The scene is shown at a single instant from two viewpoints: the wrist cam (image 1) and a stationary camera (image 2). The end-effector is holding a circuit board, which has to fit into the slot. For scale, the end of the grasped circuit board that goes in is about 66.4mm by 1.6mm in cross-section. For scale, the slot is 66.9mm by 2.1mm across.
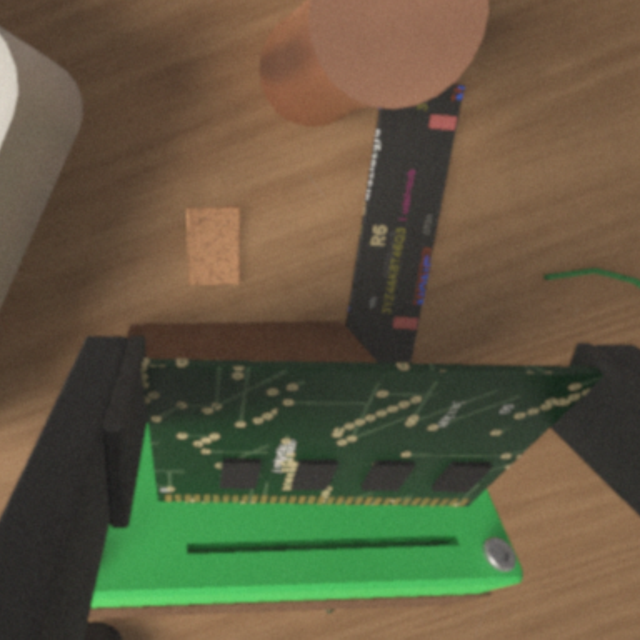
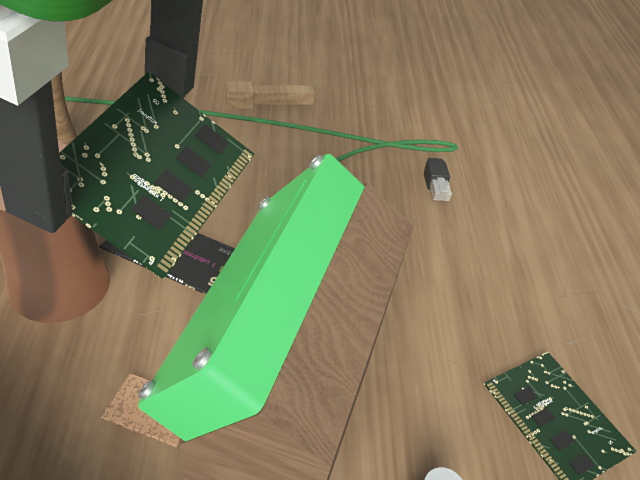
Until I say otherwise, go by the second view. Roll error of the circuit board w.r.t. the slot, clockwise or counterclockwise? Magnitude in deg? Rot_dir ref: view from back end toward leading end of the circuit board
2° clockwise
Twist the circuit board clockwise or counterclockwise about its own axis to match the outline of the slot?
counterclockwise
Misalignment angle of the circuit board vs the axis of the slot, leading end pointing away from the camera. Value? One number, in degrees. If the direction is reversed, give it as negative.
-5
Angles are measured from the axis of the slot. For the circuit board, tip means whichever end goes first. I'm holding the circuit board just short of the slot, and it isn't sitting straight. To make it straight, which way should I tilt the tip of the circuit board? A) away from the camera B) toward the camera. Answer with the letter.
A
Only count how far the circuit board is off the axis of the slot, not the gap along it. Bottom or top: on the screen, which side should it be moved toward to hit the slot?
top
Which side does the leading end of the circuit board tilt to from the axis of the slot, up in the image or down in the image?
up
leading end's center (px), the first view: (312, 500)
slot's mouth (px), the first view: (323, 544)
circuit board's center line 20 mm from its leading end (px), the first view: (331, 457)
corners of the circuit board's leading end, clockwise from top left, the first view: (164, 493), (459, 498), (462, 506), (163, 502)
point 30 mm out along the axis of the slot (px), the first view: (356, 514)
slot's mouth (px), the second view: (274, 234)
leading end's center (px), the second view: (213, 210)
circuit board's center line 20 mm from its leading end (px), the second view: (165, 174)
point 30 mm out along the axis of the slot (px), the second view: (209, 178)
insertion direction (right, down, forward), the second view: [0.72, 0.64, 0.27]
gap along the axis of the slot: 21.8 mm
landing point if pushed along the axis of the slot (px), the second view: (260, 250)
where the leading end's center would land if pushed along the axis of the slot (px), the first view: (295, 523)
